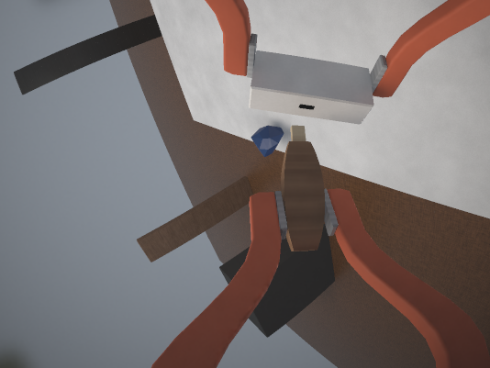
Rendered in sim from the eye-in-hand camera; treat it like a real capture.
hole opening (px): [306, 107]
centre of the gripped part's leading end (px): [297, 126]
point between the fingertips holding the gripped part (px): [299, 194]
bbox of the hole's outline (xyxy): [298, 103, 315, 110]
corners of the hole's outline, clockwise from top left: [299, 103], [315, 106], [313, 110], [298, 107]
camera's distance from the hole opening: 9.4 cm
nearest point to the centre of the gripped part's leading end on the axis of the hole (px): [306, 112]
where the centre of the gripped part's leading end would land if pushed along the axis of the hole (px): [297, 122]
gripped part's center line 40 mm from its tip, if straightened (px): [285, 244]

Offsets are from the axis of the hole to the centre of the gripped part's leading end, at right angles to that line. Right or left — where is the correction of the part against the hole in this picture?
Right

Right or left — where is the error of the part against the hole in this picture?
Left

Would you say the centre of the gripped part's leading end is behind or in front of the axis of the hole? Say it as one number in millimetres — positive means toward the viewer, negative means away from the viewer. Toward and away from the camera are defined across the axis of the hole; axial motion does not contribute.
-9.5

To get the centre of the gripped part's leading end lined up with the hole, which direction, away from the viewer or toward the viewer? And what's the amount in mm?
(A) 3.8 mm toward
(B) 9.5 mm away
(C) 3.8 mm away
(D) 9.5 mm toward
D

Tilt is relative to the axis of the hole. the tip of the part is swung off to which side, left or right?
left

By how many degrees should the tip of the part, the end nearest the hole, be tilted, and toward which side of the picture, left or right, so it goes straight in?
8° to the right

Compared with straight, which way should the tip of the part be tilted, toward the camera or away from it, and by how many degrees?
Away from the camera, 4°

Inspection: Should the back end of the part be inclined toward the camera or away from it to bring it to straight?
The back end should be inclined 4° toward the camera.

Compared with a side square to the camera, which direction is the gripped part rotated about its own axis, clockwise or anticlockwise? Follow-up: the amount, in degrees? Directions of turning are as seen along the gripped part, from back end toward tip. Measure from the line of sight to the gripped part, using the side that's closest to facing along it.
Hard to tell from this view: probably between 42° clockwise and 13° clockwise. I'd look again from closer, or from another side.

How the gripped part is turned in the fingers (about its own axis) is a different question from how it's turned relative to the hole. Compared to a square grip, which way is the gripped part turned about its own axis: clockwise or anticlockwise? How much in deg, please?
Can't tell exactly from this view: somewhere between 11° clockwise and 18° anticlockwise. I'd look again from closer, or from another side.

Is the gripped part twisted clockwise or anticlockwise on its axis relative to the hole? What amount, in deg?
Can't tell exactly from this view: somewhere between 15° clockwise and 14° anticlockwise. I'd look again from closer, or from another side.
